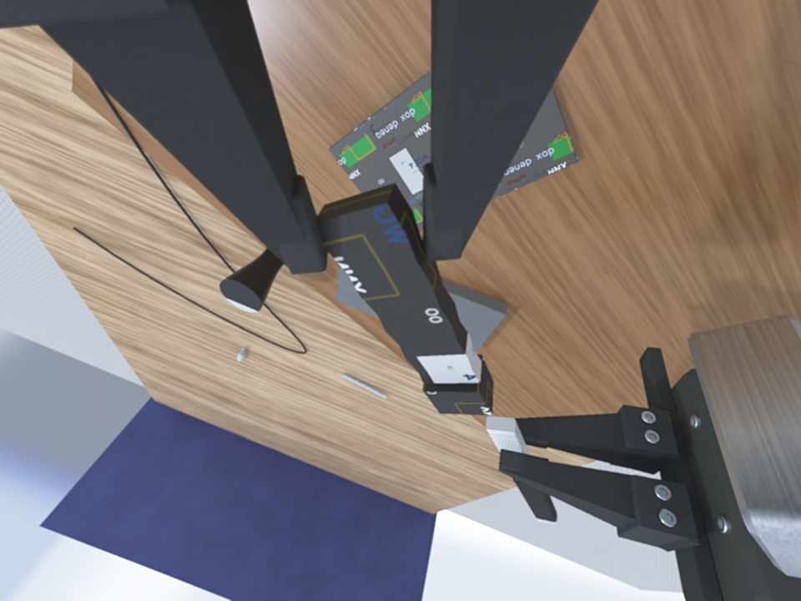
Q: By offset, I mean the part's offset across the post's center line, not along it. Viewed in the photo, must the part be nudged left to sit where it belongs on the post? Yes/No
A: No
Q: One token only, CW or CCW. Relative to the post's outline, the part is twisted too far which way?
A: CCW
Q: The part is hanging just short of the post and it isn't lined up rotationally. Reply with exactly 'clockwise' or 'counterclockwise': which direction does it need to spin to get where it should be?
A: clockwise
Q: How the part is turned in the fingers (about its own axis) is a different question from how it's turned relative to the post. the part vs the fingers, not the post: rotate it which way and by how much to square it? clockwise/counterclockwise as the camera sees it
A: counterclockwise, 18°
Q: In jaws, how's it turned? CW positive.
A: +18°
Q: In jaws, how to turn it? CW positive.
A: -18°
